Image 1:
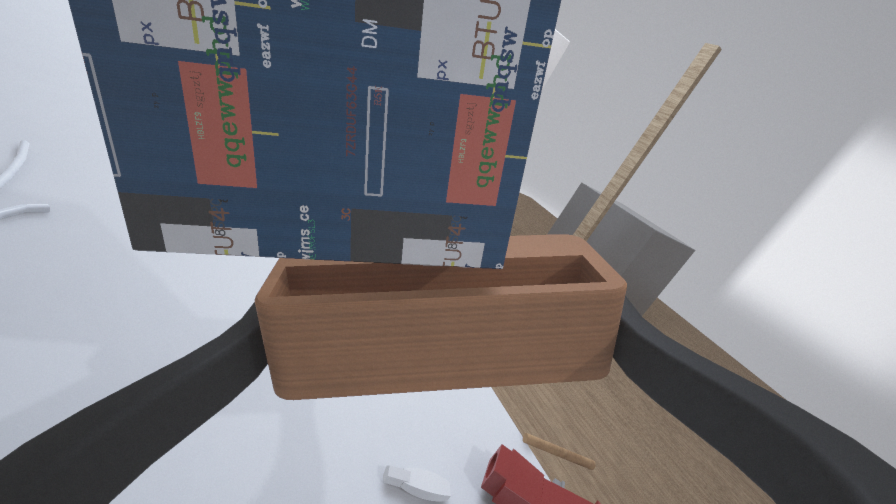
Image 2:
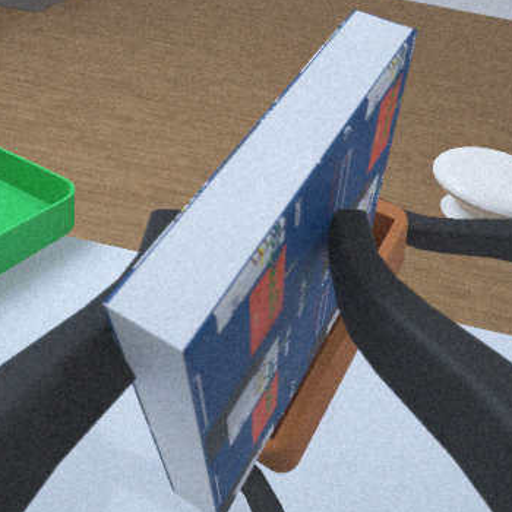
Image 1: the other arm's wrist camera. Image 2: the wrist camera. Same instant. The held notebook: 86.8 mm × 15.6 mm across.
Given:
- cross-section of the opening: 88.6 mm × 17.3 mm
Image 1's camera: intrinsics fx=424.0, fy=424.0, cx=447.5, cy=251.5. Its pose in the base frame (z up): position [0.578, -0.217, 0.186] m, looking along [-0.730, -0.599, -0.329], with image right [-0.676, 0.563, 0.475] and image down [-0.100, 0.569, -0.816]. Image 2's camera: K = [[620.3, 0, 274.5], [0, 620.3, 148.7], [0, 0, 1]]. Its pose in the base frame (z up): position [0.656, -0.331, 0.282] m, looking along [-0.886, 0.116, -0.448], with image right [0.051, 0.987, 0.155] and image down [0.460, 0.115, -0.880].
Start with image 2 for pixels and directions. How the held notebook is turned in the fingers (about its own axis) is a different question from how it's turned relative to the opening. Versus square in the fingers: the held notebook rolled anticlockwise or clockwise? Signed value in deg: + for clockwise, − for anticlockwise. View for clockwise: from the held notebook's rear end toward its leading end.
+31
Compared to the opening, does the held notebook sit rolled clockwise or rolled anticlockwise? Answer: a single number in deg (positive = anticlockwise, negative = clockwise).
+1
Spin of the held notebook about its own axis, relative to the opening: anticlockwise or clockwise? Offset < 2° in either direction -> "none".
none
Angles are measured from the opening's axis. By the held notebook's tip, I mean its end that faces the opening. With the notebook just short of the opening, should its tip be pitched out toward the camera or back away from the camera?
Back away from the camera
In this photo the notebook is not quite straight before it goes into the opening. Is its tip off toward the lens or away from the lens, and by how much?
Toward the lens, 2°
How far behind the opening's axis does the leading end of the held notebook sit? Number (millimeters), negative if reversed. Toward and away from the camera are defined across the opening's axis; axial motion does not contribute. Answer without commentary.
-22.5
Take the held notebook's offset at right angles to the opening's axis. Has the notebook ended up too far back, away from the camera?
No
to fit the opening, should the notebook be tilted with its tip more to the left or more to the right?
right
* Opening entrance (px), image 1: (441,274)
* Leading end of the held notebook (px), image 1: (334,246)
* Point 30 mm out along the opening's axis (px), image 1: (440,167)
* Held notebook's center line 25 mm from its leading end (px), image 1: (333,151)
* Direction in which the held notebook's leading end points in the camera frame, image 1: [-0.13, 0.87, 0.47]
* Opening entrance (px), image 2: (318,306)
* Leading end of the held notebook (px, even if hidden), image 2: (278,370)
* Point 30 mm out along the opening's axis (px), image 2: (313,264)
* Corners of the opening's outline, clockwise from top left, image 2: (353,201), (395,219), (273,440), (226,410)
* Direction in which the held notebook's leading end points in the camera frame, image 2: [-0.02, 0.67, 0.74]
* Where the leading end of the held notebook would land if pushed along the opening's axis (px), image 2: (281,381)
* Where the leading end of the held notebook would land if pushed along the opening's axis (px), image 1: (338,281)
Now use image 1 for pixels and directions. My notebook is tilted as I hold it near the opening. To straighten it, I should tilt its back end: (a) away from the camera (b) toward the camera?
a
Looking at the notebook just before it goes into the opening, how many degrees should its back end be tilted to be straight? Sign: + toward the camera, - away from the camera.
-5°
